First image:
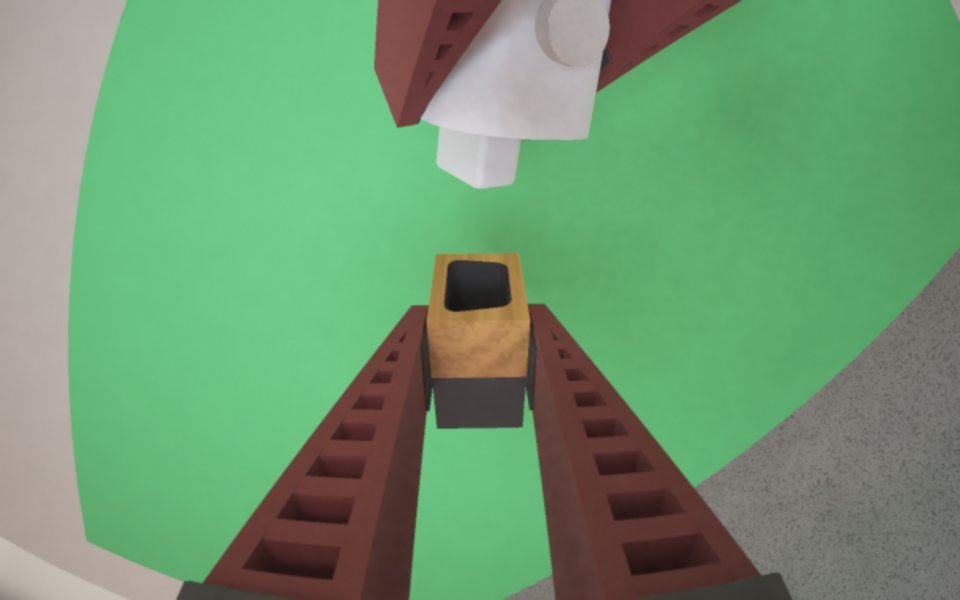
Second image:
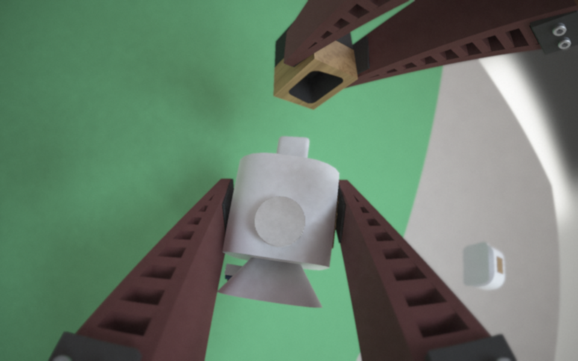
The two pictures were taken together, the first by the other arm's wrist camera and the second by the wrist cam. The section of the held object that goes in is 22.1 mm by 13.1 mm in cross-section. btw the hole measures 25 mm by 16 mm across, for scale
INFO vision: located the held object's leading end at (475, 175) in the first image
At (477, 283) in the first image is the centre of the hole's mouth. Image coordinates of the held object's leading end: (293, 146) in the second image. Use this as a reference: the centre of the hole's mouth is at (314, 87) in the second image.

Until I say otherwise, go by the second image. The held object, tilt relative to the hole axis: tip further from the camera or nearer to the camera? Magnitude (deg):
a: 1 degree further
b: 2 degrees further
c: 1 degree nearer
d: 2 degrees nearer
b
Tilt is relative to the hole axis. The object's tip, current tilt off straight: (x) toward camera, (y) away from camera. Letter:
y
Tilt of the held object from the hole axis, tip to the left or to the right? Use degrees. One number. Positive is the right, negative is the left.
8
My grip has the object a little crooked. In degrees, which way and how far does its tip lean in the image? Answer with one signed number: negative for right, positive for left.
-8°
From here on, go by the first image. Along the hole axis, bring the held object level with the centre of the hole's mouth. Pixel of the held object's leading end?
(476, 252)
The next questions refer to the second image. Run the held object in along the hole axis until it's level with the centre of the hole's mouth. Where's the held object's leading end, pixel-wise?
(293, 104)
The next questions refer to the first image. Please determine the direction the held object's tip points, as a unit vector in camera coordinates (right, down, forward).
[-0.12, 0.86, 0.49]
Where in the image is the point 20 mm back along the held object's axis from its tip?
(485, 98)
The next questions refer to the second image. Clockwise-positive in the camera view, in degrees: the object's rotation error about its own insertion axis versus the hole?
-31°
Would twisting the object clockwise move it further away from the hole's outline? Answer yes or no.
No
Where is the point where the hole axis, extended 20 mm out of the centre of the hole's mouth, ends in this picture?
(315, 127)
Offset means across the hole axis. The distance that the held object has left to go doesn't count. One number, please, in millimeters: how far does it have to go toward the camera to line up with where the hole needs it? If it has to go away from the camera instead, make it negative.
+13.8 mm
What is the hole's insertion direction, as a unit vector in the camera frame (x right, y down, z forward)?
[0.00, -0.95, 0.30]
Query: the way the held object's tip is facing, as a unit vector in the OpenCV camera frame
[0.14, -0.94, 0.32]
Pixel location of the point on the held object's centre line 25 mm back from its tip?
(285, 199)
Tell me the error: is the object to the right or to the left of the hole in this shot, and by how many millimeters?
To the left, 9.7 millimeters
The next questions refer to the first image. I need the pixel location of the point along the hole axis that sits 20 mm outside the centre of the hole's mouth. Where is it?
(476, 208)
